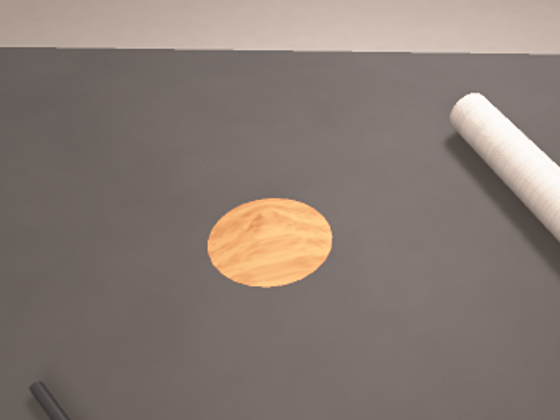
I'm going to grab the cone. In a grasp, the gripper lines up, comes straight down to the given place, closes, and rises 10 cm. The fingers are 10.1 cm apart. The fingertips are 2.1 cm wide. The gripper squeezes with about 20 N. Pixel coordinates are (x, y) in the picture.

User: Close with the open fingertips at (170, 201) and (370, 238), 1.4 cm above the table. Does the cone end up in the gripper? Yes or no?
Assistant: No
